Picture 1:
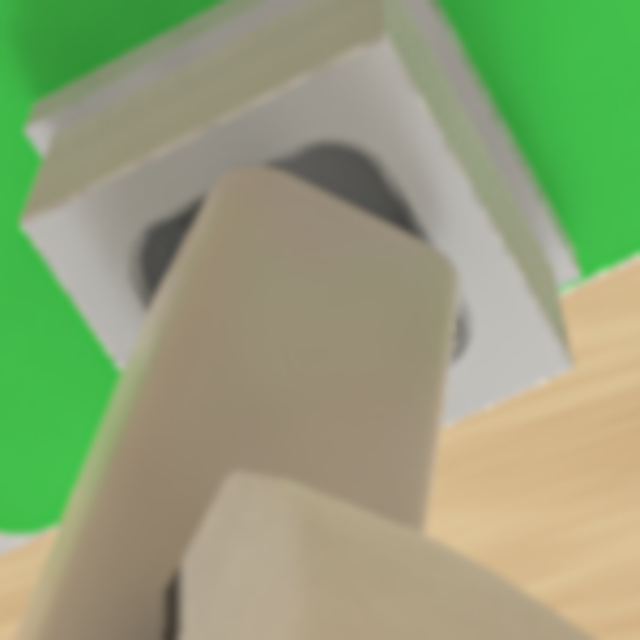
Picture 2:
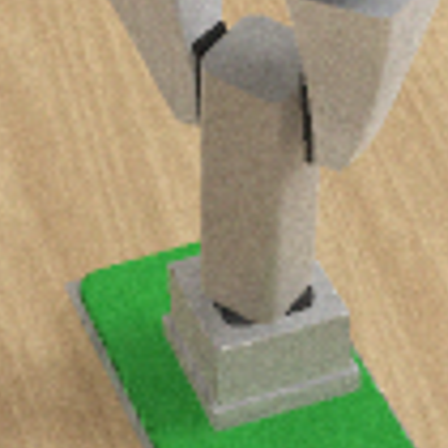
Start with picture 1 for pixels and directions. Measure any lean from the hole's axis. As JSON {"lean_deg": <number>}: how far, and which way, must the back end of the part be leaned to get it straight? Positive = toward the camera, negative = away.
{"lean_deg": 4}
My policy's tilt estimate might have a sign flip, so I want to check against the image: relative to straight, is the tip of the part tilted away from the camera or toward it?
The tip is tilted toward the camera.
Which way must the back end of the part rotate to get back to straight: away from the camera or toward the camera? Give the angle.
Toward the camera, 4°
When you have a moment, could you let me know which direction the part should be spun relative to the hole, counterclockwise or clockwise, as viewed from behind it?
Clockwise
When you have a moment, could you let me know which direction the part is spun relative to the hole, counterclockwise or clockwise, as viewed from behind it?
Counterclockwise
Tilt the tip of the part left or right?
Left
